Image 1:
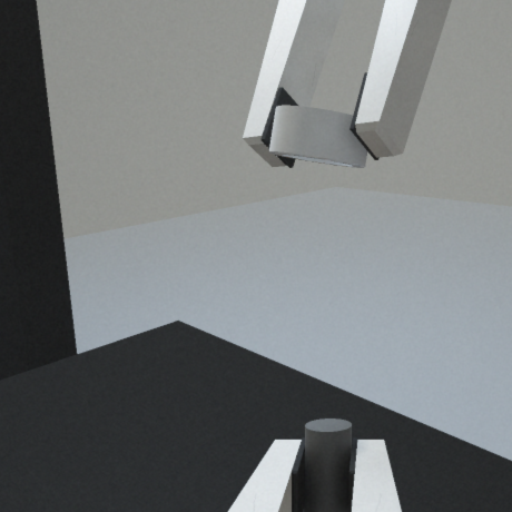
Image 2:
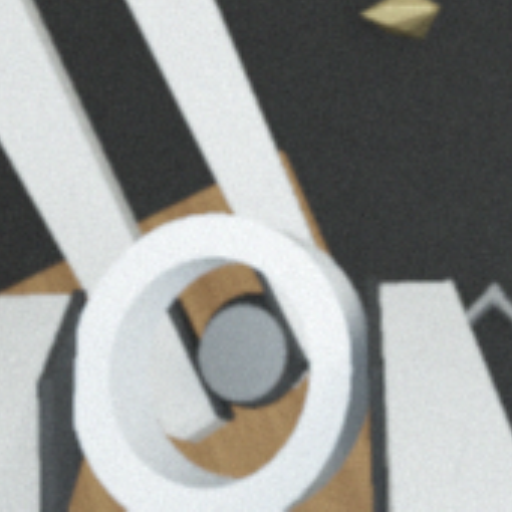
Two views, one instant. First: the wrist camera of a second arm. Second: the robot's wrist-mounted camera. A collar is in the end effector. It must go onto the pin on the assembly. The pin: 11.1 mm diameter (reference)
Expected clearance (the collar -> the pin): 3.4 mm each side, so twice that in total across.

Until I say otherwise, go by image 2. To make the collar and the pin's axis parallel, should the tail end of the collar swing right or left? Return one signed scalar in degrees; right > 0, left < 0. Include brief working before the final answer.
Leading end at x=242, y=367
10 mm back along its center line: x=213, y=369
If it were straight, that would be at x=234, y=370
The difference has a component of 21.3 px left
At about 11.7 px/mm, that's 21.3 / 11.7 = 1.8 mm
Its tail end leans asin(1.8 / 10) = 10° that way, so its leading end points right
=> 10

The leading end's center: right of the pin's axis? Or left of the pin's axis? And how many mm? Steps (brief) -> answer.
Leading end at x=242, y=367, pin at x=242, y=352
Gap along the axis ≈ 63.7 mm
Pushed straight on, it lands at x=275, y=353
Its miss has a component of 33.3 px right
Scale that way ≈ 7.82 px/mm
Offset = 33.3 / 7.82 = 4.3 mm
=> right, 4.3 mm
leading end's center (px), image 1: x=317, y=160
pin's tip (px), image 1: x=328, y=424
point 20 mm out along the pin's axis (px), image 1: x=329, y=338
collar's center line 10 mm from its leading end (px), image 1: x=323, y=121
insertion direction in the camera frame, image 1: [0.00, 0.99, -0.12]
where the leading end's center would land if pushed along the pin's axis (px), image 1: x=314, y=422

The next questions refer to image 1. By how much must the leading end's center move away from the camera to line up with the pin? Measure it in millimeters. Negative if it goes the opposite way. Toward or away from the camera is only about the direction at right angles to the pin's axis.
-2.5
